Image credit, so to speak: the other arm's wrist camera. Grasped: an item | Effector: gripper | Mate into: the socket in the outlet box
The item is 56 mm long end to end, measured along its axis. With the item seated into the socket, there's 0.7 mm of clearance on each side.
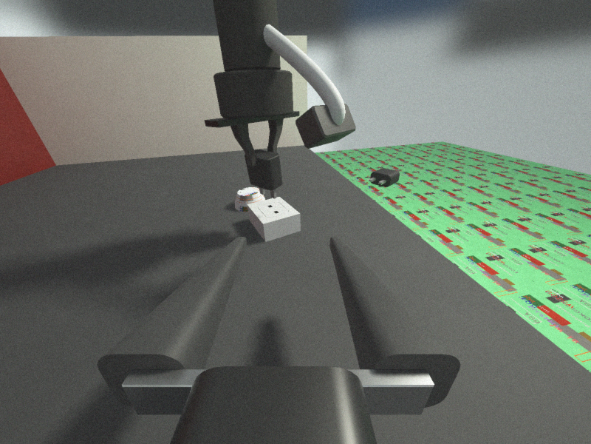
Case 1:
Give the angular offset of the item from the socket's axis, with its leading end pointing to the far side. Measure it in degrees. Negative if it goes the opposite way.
5
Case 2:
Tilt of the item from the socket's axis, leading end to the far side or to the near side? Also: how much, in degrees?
far side, 5°
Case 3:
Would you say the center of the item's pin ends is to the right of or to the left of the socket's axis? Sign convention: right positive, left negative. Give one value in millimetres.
-4.6
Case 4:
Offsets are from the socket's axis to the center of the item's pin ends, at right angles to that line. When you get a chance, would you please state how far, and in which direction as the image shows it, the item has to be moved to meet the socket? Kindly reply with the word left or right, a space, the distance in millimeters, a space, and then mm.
right 4.6 mm
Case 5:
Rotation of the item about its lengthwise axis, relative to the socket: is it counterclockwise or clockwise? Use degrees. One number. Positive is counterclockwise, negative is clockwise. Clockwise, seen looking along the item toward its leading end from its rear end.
22
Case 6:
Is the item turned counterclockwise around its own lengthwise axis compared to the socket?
yes
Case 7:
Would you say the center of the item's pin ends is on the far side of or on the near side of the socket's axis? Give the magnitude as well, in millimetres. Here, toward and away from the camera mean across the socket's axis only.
Can't tell exactly from this view: somewhere between 19.0 mm to the near side and 5.0 mm to the near side. A closer look or another angle would help.
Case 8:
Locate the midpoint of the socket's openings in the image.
(273, 209)
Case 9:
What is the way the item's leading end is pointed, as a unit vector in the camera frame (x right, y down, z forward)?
[0.08, 0.82, 0.57]
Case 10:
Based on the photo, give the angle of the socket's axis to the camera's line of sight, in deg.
64°
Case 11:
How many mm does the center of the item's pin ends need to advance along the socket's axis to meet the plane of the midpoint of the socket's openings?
24.1 mm
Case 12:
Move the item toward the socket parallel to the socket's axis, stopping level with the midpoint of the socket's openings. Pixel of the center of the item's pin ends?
(270, 211)
